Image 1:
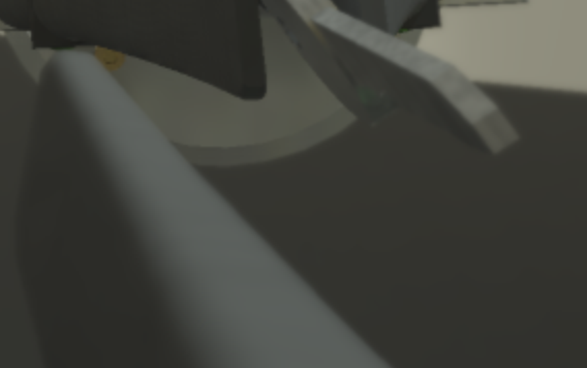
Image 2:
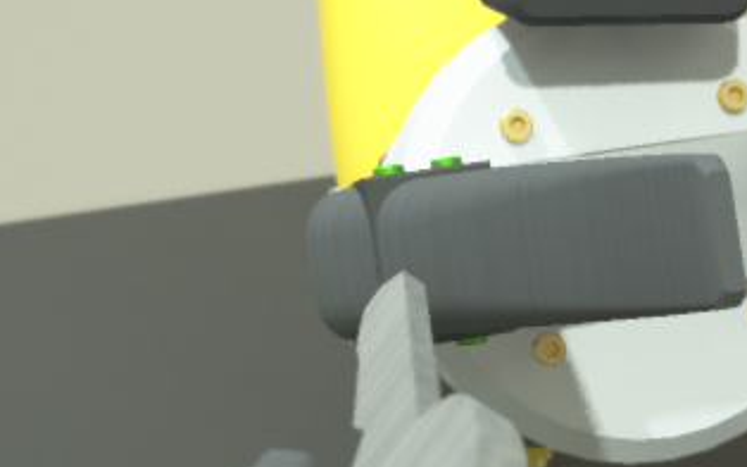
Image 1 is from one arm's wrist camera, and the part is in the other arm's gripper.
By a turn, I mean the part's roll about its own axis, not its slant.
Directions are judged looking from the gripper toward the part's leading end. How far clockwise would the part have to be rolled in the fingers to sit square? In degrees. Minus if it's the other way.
-29
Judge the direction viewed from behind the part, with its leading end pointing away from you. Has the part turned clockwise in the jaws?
yes
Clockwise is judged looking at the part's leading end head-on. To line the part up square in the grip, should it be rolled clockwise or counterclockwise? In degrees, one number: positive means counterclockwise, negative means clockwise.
-29
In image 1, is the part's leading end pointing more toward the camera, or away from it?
toward
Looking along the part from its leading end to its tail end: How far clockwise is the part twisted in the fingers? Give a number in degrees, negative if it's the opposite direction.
-29
